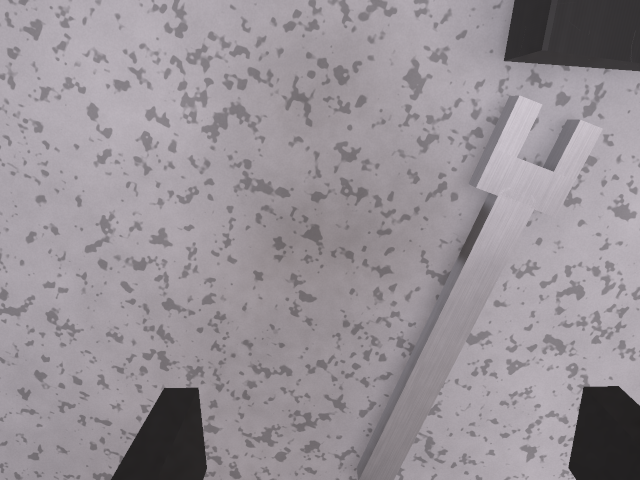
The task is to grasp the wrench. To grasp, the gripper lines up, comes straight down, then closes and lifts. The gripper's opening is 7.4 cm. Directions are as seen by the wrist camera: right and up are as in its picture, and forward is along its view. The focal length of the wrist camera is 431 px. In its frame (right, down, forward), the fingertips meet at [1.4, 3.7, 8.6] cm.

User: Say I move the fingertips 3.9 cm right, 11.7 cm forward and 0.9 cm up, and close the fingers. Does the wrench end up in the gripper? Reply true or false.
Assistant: true

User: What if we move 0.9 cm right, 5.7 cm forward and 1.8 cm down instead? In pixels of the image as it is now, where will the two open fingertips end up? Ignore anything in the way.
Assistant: [277, 406] and [500, 405]
